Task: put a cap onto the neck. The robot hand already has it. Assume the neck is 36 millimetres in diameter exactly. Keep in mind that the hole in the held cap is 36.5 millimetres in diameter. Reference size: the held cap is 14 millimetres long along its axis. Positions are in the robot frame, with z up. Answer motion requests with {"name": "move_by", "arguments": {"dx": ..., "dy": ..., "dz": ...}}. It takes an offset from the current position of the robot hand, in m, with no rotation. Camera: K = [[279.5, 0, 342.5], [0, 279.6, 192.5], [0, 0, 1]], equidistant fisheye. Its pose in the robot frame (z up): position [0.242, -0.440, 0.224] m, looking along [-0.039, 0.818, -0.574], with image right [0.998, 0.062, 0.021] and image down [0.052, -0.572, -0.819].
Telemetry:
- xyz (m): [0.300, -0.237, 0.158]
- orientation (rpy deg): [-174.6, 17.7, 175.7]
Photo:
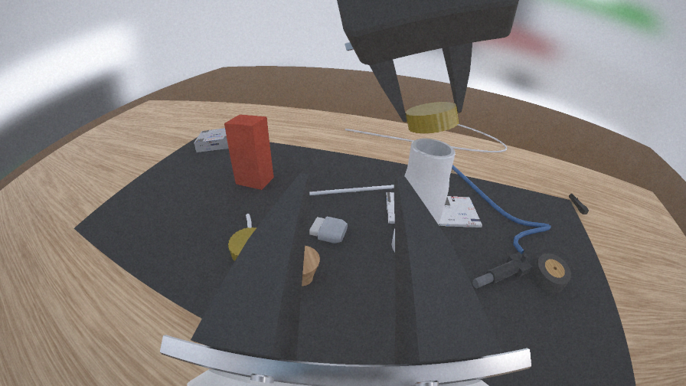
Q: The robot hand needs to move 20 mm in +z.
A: {"name": "move_by", "arguments": {"dx": 0.000, "dy": 0.000, "dz": 0.020}}

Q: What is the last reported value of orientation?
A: [-174.6, 17.7, 175.7]
